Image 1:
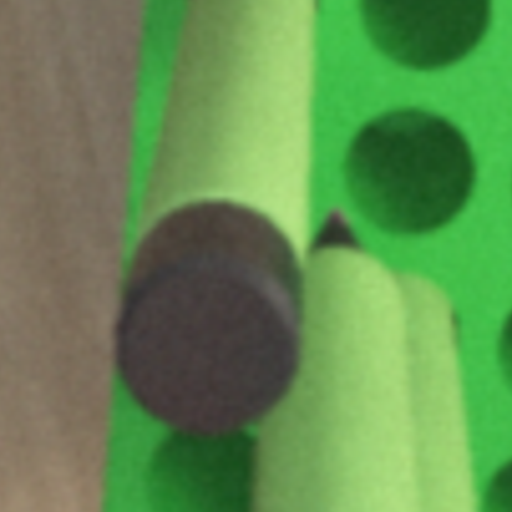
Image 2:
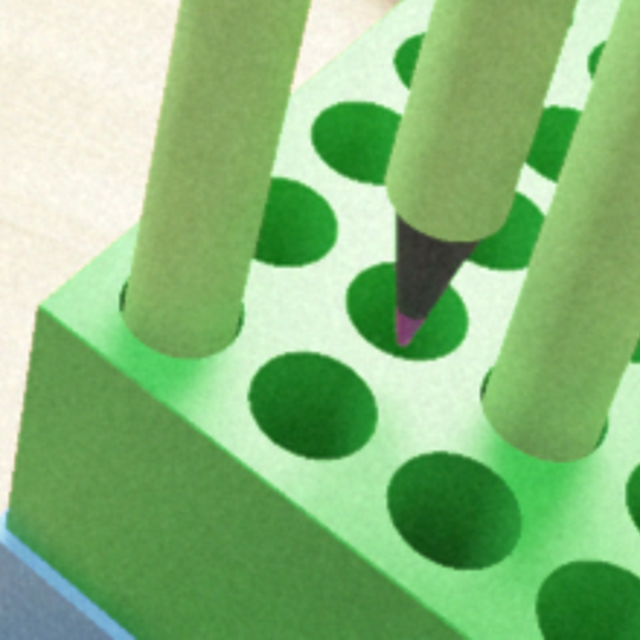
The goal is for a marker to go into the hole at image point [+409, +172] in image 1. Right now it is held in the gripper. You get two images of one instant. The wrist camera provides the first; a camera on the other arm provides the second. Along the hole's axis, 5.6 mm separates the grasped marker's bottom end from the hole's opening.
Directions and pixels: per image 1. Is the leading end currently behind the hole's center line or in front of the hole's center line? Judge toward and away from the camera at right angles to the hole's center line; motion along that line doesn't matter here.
behind
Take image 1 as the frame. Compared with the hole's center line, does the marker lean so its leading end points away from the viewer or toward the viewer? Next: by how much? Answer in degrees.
0°
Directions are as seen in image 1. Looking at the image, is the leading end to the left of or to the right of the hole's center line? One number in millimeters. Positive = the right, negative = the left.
-10.1
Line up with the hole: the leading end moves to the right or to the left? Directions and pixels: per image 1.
right
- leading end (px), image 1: [335, 213]
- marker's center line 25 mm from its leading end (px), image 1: [335, 297]
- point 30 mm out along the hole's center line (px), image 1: [417, 267]
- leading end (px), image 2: [402, 340]
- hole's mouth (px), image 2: [407, 310]
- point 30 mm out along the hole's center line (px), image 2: [450, 165]
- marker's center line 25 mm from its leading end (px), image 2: [439, 217]
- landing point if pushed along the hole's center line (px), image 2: [394, 366]
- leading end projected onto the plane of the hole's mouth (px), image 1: [335, 197]
